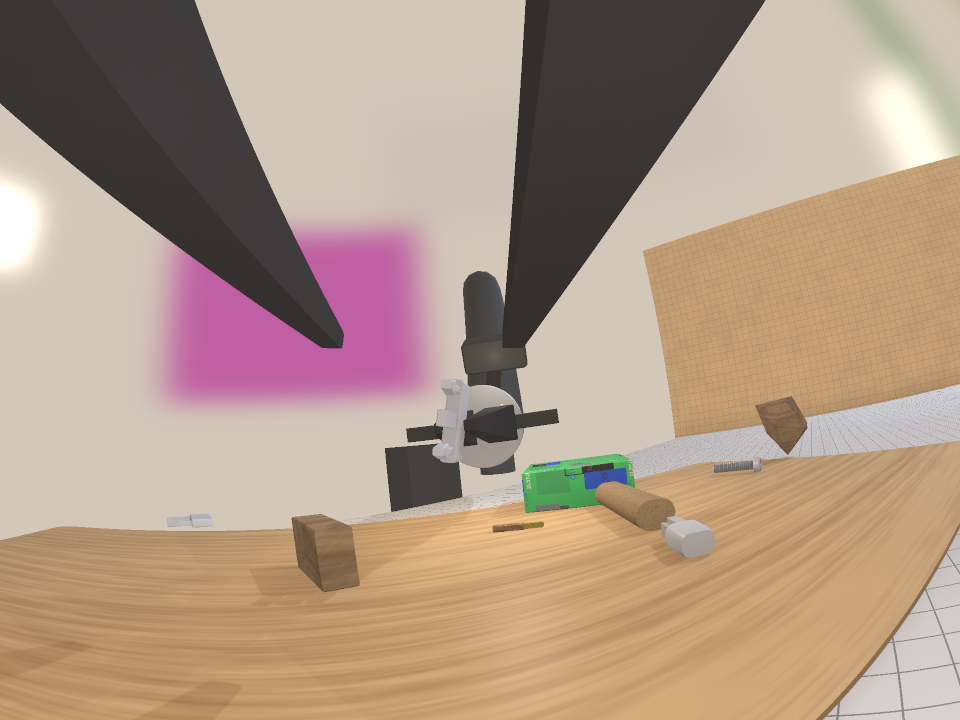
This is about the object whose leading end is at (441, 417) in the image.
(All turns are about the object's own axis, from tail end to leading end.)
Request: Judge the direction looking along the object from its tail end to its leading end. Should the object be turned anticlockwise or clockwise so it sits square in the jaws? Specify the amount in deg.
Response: 13.4 degrees clockwise

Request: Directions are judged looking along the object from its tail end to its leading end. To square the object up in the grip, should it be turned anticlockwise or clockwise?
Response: Clockwise

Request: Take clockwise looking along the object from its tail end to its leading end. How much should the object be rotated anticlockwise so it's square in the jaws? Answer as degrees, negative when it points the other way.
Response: -13.4
